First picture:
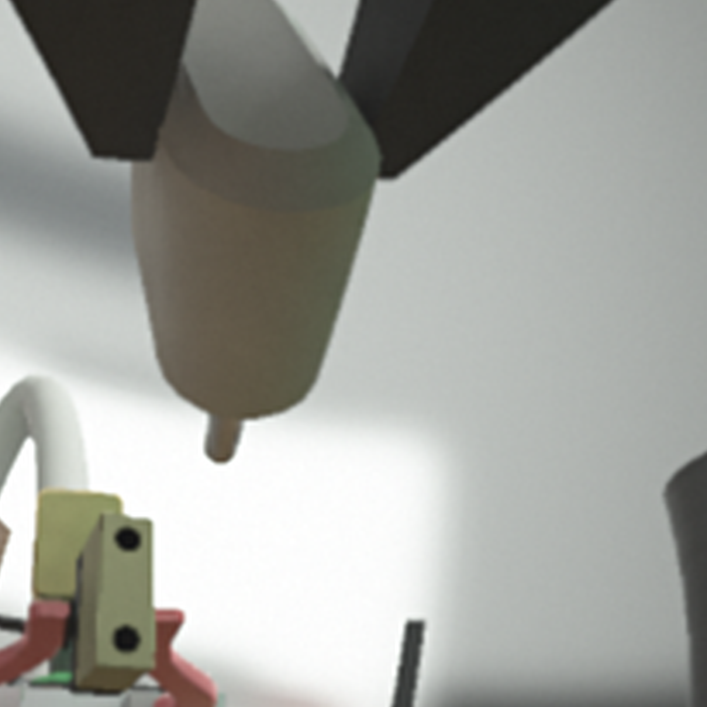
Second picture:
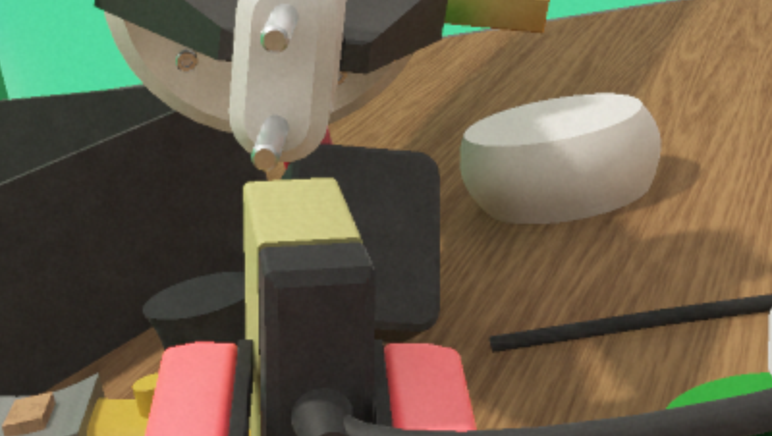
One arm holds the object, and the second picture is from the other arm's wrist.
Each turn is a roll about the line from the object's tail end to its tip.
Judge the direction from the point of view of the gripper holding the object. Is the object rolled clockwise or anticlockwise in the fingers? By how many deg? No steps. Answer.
2 degrees clockwise

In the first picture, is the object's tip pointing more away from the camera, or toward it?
Away
